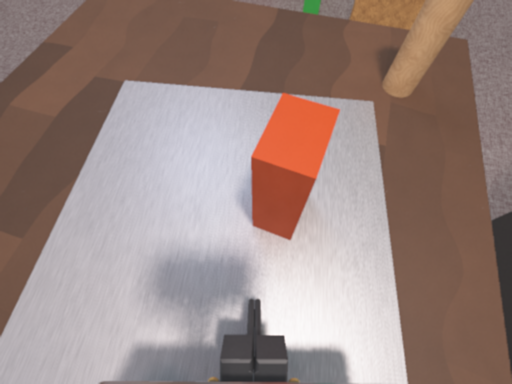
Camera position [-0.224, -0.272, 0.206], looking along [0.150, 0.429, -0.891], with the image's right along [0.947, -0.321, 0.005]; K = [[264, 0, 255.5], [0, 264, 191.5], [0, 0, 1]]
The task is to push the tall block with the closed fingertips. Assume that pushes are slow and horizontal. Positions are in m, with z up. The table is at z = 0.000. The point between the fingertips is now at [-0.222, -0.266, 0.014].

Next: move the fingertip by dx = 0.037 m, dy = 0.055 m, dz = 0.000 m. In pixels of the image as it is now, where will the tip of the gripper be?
[277, 222]

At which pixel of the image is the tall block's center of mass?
[287, 179]

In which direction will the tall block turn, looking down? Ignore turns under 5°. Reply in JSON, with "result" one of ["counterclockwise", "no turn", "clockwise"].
{"result": "no turn"}

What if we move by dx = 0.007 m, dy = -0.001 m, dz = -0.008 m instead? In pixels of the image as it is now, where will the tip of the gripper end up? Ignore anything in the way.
[264, 313]

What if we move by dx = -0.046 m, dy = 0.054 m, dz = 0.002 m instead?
[168, 258]
